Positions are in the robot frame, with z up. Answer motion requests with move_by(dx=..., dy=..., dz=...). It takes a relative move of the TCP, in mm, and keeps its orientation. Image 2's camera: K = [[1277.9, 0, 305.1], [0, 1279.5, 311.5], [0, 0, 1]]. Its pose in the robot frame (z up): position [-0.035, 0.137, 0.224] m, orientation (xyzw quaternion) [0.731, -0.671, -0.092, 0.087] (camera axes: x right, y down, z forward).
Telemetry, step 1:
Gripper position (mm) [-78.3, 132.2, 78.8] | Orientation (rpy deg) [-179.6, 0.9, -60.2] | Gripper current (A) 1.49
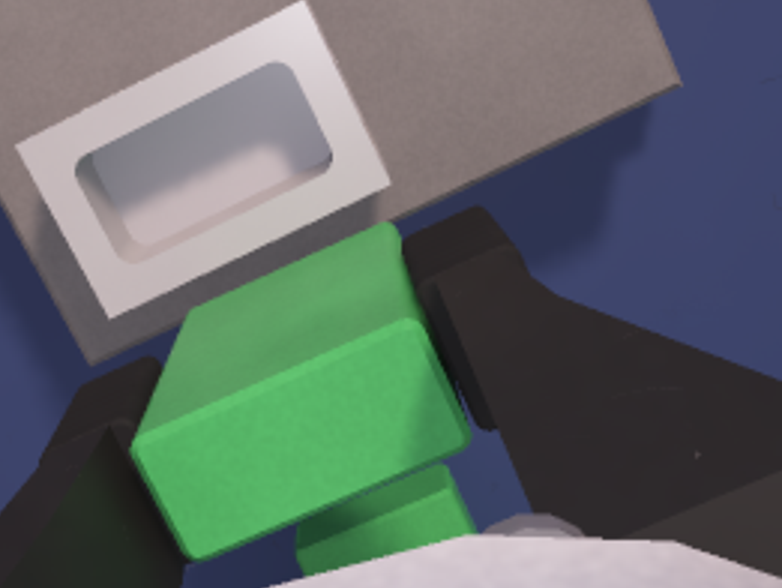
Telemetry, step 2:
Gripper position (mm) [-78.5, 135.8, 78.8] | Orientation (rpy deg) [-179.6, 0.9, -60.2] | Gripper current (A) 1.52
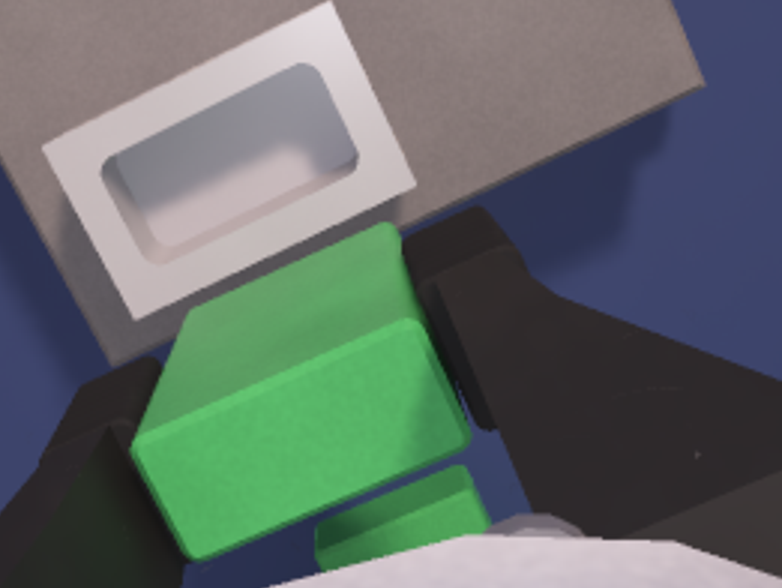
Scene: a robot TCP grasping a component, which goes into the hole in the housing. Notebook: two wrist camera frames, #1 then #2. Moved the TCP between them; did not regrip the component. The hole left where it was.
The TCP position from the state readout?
[-78.5, 135.8, 78.8]
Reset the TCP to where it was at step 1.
move_by(dx=0.2, dy=-3.6, dz=0.0)
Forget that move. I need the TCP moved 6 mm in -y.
move_by(dx=0.0, dy=-6.0, dz=0.0)
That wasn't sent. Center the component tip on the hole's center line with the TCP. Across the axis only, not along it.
move_by(dx=18.0, dy=12.3, dz=0.0)
